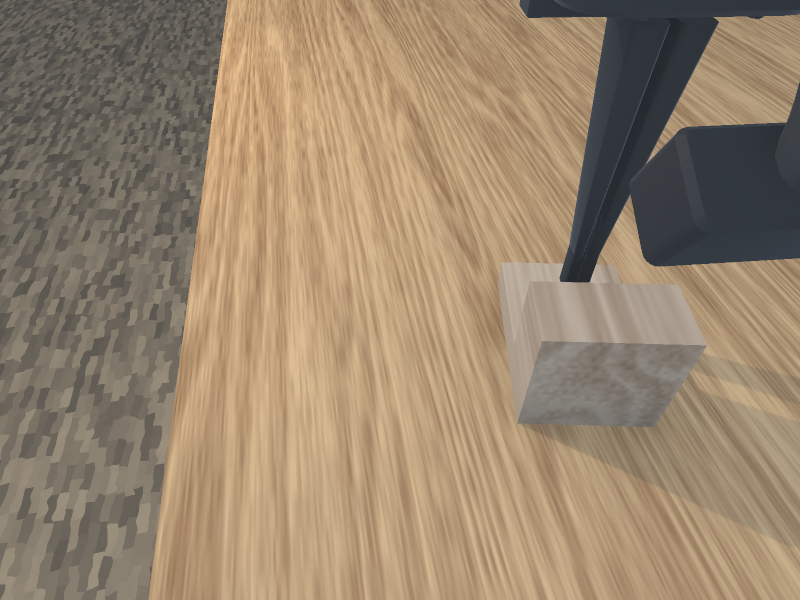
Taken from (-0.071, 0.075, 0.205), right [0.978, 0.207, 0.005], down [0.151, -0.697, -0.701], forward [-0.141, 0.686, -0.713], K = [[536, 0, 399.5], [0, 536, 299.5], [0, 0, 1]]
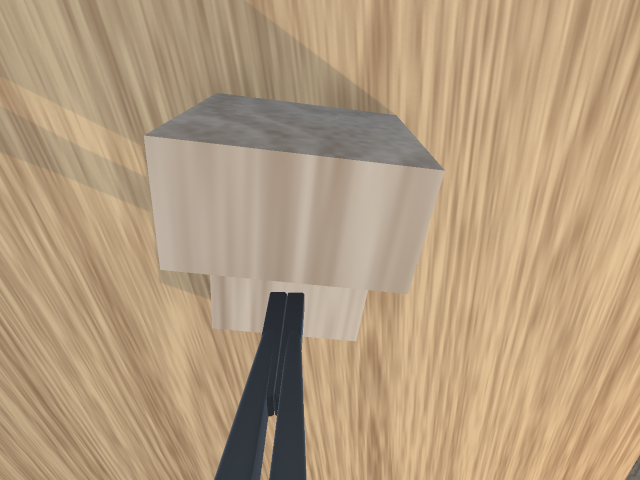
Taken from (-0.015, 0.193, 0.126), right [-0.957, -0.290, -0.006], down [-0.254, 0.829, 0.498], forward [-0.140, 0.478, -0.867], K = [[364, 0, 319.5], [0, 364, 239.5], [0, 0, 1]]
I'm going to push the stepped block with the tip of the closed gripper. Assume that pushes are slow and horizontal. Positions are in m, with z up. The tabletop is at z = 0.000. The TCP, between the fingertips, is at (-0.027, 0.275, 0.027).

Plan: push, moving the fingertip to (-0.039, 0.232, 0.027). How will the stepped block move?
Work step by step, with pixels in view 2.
The push goes from (287, 301) to (361, 202).
In view 2, it goes mostly up.
The center of mass is at (295, 215). Projected to the push's height, it's at (294, 224).
The push's line passes right of the center of mass.
Pushing up, right of the center of mass, turns it counterclockwise.
Answer: It slides, and turns counterclockwise by about 15° (seen from above).

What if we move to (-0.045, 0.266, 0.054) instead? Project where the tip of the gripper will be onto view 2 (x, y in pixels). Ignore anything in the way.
(349, 351)

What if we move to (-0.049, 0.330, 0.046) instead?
(303, 453)

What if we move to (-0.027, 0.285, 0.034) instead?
(278, 335)
